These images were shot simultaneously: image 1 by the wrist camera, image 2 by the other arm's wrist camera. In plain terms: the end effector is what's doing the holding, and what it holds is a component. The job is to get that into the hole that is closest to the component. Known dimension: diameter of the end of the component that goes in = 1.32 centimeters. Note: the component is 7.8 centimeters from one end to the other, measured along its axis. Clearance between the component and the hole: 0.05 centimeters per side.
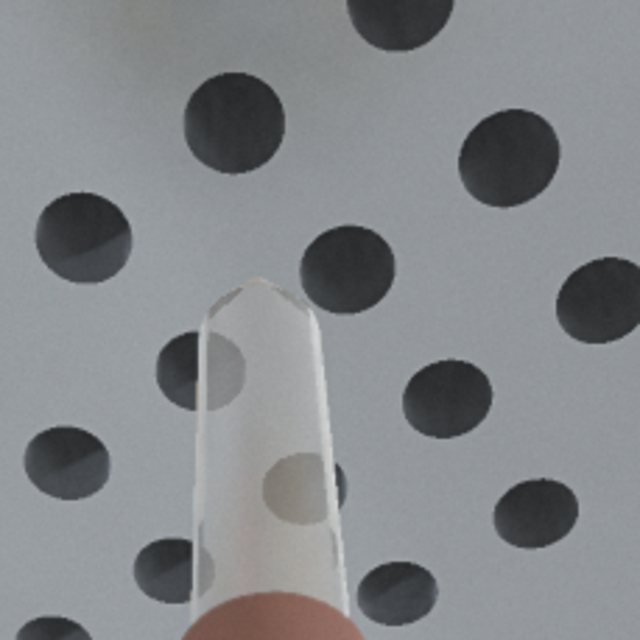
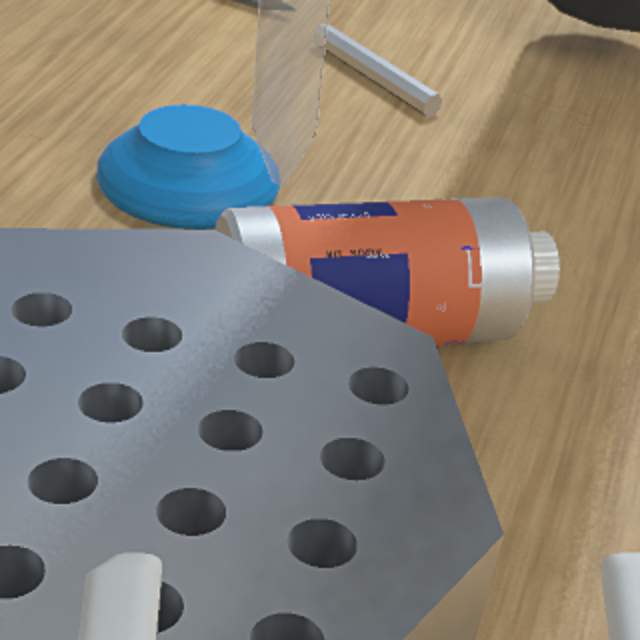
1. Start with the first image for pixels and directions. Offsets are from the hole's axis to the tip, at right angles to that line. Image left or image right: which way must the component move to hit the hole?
Image left
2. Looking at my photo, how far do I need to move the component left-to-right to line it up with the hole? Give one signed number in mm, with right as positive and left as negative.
-2.4 mm
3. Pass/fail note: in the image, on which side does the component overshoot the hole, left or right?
Right
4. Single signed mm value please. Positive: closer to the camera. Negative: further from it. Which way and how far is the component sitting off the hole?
-1.6
